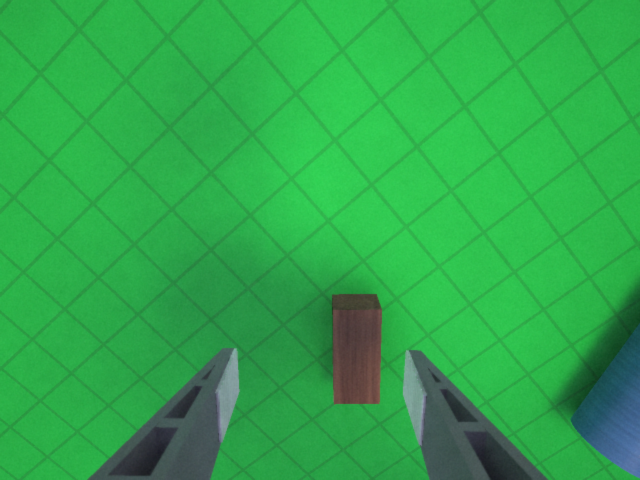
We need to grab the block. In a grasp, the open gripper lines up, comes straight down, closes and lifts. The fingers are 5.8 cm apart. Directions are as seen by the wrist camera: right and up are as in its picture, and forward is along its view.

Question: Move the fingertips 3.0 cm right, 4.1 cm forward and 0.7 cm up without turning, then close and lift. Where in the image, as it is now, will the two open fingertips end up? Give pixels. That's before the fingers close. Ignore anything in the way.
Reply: (322, 323) and (449, 324)

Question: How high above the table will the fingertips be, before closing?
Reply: 0.6 cm

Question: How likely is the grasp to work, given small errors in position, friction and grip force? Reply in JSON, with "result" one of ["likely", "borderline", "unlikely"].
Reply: {"result": "likely"}

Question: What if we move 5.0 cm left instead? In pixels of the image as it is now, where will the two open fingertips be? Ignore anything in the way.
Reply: (95, 370) and (260, 372)

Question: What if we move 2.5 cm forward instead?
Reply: (251, 349) and (390, 351)

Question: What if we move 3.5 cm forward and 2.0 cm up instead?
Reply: (255, 298) and (386, 300)

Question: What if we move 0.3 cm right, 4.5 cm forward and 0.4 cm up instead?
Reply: (266, 329) and (390, 331)
